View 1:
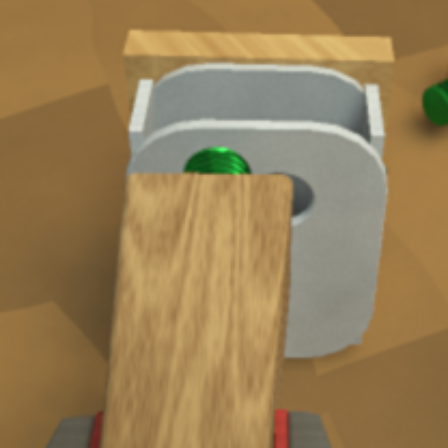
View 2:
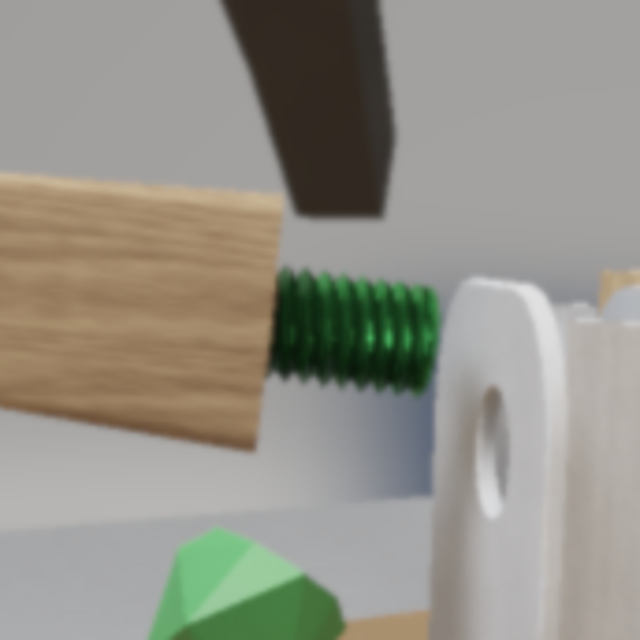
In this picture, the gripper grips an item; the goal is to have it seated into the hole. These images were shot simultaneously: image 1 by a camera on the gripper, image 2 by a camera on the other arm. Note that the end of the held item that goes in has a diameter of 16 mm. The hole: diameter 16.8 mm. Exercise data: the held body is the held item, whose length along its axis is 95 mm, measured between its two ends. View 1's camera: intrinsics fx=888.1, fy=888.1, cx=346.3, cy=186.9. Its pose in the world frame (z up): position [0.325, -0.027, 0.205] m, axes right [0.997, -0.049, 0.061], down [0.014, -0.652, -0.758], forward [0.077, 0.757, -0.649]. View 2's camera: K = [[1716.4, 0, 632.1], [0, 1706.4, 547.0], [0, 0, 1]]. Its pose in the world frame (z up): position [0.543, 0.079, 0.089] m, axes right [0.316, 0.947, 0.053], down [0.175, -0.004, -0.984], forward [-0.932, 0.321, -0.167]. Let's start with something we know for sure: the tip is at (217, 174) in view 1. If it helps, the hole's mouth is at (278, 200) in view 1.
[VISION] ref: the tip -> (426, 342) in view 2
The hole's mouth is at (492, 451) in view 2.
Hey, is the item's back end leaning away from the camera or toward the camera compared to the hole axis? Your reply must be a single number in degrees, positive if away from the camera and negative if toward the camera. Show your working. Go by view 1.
Tip at (217, 174)
50 mm back along its center line: (203, 333)
If it were straight, that would be at (200, 350)
The difference has a component of 16.2 px toward the camera
At about 3.56 px/mm, that's 16.2 / 3.56 = 4.6 mm
Its back end leans asin(4.6 / 50) = 5° that way, so its tip points away from the camera
Answer: -5
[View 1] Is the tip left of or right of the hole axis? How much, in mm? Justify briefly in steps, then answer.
Tip at (217, 174), hole at (278, 200)
Gap along the axis ≈ 6.3 mm
Pushed straight in, it lands at (219, 156)
Its miss has a component of 61.8 px left
Scale that way ≈ 4.26 px/mm
Offset = 61.8 / 4.26 = 14.5 mm
Answer: 14.5 mm left
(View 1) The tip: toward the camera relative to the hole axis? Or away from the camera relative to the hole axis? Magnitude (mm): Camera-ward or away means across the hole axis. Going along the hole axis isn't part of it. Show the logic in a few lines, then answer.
View 1: tip at (217, 174), hole at (278, 200)
View 2: tip at (426, 342), hole at (492, 451)
Let g be the gap along the axis, d the offset away from view 1's camera, and s the offset to the right in view 1
s ≈ -14.5 mm
In view 1 it looks -5.8 mm out along the axis: 0.66 g + 0.75 d + 0.04 s = -5.8
In view 2 it looks 9.1 mm out along the axis: 0.97 g + 0.04 d - 0.24 s = 9.1
Solving: g = 6.3 mm, d = -12.5 mm
Answer: 12.5 mm toward
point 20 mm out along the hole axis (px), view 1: (278, 260)
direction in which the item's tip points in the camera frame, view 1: [-0.07, -0.58, 0.81]
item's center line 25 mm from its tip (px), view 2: (241, 318)
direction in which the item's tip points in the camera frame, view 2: [0.93, 0.08, 0.35]
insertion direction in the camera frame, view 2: [0.95, 0.00, 0.32]
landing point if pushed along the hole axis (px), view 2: (472, 343)
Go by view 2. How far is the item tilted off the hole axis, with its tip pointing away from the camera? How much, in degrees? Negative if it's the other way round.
1
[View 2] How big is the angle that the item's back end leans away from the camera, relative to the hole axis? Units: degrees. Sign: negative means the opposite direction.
-1
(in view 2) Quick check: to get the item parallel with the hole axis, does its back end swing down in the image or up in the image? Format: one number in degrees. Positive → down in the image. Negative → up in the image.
5
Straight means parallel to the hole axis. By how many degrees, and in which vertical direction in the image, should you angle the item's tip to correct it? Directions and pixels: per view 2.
5° up
